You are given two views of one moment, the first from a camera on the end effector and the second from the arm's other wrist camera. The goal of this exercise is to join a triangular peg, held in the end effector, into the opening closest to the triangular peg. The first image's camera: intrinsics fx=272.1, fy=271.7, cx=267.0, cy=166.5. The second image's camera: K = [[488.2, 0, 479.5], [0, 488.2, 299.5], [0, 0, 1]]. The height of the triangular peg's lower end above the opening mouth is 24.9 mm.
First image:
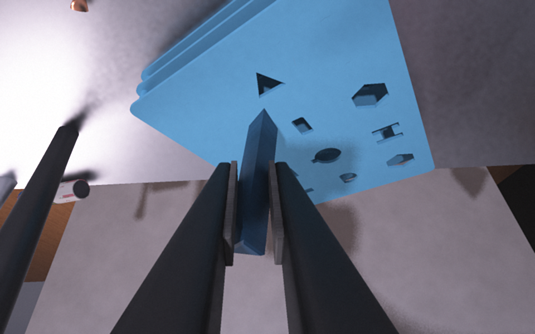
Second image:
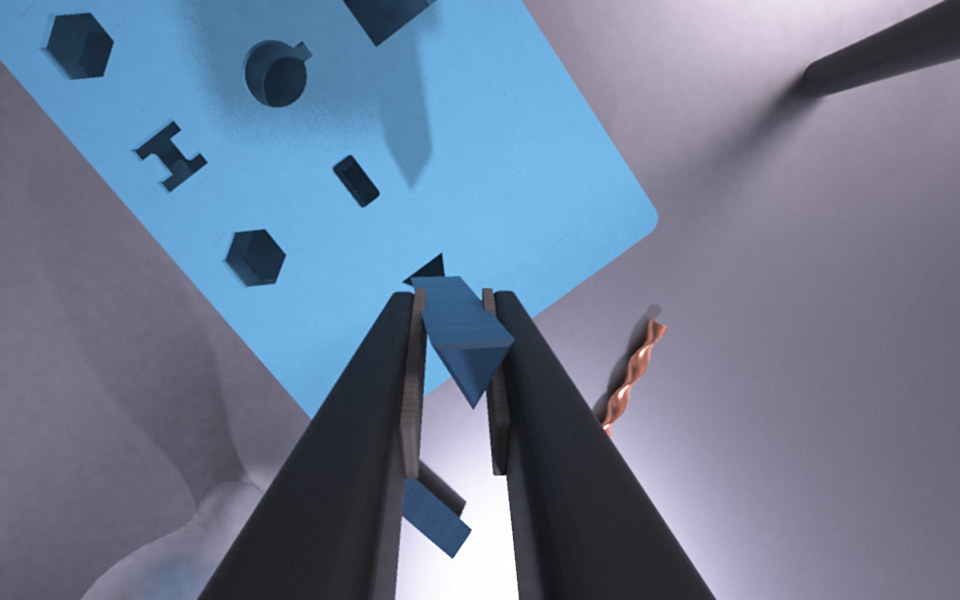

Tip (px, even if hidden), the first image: [263, 119]
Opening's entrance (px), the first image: [267, 85]
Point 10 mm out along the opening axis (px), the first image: [267, 98]
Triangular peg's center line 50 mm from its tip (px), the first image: [249, 212]
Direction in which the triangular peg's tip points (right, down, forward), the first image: [0.10, -0.80, 0.59]
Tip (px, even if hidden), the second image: [435, 290]
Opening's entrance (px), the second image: [430, 279]
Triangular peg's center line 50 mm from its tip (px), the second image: [461, 340]
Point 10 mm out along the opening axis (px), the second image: [429, 283]
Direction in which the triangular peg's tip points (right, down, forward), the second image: [-0.19, -0.22, 0.96]
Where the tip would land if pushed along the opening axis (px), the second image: [437, 279]
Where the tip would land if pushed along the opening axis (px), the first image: [262, 85]

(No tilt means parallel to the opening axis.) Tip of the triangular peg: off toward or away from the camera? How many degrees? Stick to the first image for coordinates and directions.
Away, 4°

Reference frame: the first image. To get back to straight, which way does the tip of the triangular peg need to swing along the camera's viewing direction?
Toward the camera

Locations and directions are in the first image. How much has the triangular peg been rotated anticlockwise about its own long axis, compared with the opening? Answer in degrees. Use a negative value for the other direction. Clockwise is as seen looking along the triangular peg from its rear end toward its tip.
-36

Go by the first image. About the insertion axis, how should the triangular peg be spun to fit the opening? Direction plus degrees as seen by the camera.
CCW 36°

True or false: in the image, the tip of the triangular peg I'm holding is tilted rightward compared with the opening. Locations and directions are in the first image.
True

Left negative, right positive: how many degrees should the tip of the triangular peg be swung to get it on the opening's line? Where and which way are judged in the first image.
-7°

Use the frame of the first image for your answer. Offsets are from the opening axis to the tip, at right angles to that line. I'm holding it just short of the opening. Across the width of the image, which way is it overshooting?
To the left.

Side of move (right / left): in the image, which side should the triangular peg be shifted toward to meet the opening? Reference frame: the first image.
Right

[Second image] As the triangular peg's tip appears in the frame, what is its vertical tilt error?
Tip tilted up
